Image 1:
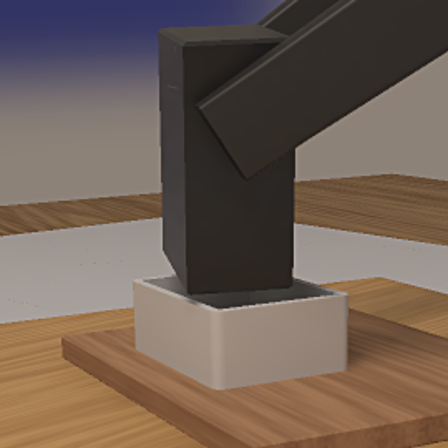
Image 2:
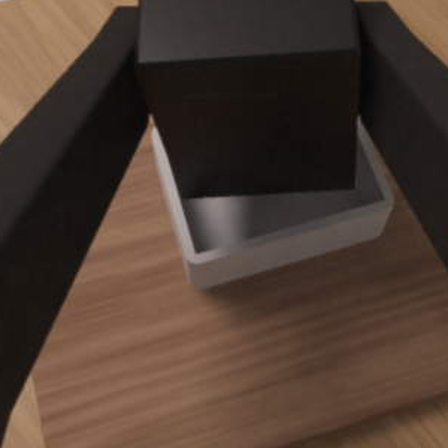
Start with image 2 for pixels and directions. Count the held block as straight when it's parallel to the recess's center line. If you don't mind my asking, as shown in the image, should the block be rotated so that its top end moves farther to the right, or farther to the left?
Its top end should move 6° farther to the right.
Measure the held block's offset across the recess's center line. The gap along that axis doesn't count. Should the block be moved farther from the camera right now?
No
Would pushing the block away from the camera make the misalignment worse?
Yes
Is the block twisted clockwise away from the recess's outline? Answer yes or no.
Yes
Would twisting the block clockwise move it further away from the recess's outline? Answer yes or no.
Yes
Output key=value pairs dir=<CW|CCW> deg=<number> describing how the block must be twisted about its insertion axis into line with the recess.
dir=CCW deg=16
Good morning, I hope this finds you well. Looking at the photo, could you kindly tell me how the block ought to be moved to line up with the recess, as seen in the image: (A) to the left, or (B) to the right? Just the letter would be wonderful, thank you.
B
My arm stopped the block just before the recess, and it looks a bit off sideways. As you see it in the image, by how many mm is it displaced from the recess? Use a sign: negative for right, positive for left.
+1 mm
